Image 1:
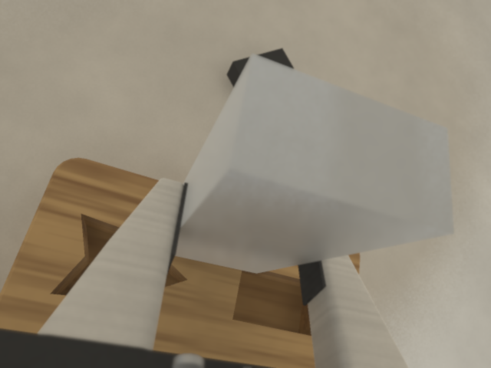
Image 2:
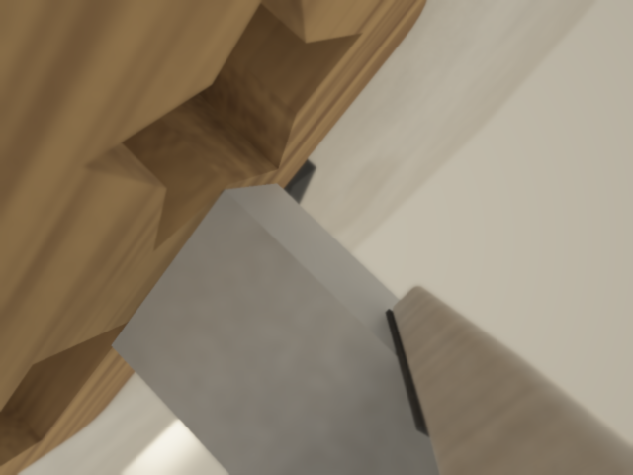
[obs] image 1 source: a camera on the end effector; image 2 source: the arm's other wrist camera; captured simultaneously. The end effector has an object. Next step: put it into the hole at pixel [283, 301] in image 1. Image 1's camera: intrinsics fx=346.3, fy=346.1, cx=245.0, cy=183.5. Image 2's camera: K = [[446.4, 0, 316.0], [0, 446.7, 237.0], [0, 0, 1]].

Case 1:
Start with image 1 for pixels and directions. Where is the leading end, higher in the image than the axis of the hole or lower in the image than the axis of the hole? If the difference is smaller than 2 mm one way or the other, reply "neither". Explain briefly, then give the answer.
Leading end at [215, 238], hole at [283, 301]
Gap along the axis ≈ 0.3 mm
Pushed straight in, it lands at [214, 238]
Its miss has a component of 77.0 px toward the top of the picture
Scale that way ≈ 2.44 px/mm
Offset = 77.0 / 2.44 = 31.6 mm
=> higher

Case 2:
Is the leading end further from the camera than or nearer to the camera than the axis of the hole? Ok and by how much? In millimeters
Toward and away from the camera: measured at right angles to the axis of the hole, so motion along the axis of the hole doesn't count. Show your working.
Image 1: leading end at [215, 238], hole at [283, 301]
Image 2: leading end at [196, 261], hole at [38, 409]
Let g be the gap along the axis, d the offset away from image 1's camera, and s the offset downward in image 1
s ≈ -31.5 mm
In image 1 it looks -28.0 mm out along the axis: 0.42 g + 0.88 d + 0.22 s = -28.0
In image 2 it looks -4.2 mm out along the axis: 0.97 g + 0.25 d - 0.05 s = -4.2
Solving: g = 0.2 mm, d = -24.1 mm
=> nearer, 24.1 mm

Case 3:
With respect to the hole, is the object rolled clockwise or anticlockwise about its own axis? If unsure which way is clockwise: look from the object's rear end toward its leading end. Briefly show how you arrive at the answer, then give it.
Across its leading end, its midline runs from [166, 226] to [260, 248]
Matched to the hole, that would run from [167, 225] to [259, 249]
So it's rolled about 2° anticlockwise
=> anticlockwise

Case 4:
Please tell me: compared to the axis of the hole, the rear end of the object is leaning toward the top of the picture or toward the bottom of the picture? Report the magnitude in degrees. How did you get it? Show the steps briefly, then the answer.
Leading end at [215, 238]
50 mm back along its center line: [257, 210]
If it were straight, that would be at [257, 210]
The difference has a component of 0.8 px toward the top of the picture
At about 3.43 px/mm, that's 0.8 / 3.43 = 0.2 mm
Its rear end leans asin(0.2 / 50) = 0° that way
=> 0°
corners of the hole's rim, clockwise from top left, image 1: [242, 264], [328, 286], [323, 338], [232, 319]
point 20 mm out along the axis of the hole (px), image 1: [306, 302]
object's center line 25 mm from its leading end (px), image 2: [284, 350]
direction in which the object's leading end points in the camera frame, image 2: [-0.72, -0.68, 0.13]
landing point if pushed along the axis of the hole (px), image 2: [195, 261]

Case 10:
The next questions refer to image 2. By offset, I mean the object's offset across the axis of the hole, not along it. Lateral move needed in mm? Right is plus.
-38.3 mm
